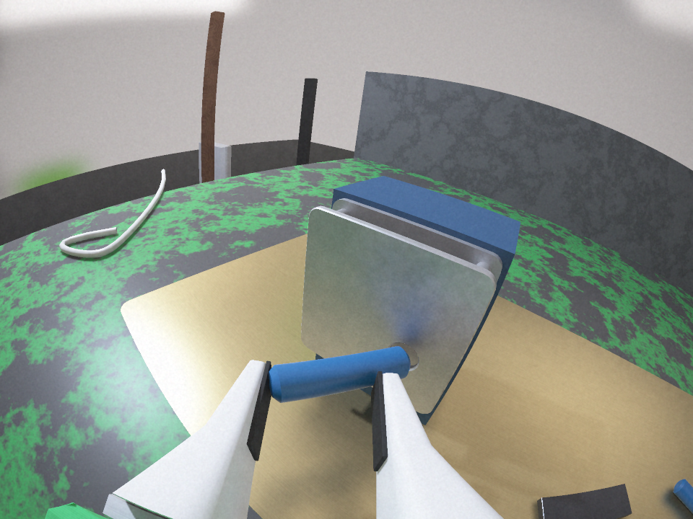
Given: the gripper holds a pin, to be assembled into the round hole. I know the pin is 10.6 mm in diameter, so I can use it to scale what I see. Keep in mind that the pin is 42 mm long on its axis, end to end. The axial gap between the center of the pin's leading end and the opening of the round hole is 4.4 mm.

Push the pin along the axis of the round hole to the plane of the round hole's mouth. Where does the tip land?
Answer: (409, 353)
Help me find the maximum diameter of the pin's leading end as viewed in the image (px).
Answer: 22
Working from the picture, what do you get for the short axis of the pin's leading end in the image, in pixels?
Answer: 12
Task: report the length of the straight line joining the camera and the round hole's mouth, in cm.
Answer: 10.3 cm
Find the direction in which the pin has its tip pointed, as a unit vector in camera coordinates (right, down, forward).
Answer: [0.92, -0.01, 0.40]
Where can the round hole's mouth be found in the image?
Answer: (402, 357)
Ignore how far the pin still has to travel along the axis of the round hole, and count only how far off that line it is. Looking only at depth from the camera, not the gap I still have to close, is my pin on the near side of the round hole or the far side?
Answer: It's on the near side.
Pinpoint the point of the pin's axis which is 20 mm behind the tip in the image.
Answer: (346, 373)
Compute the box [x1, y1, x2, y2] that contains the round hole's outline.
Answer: [388, 343, 417, 369]
